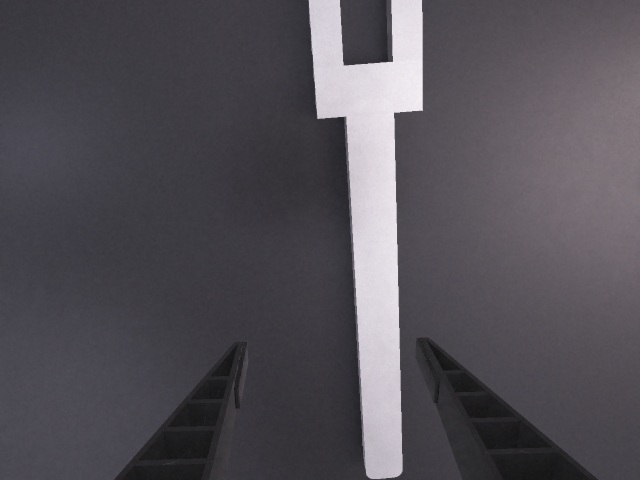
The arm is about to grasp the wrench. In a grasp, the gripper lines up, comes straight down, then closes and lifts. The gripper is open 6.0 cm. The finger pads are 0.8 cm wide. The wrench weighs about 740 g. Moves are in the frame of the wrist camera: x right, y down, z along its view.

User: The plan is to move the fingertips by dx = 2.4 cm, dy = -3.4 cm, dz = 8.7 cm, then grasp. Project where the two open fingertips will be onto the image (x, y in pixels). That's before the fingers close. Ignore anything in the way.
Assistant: (316, 251) and (428, 249)

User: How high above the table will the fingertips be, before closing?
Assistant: 0.6 cm

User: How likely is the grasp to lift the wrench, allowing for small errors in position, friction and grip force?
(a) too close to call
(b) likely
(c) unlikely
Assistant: b
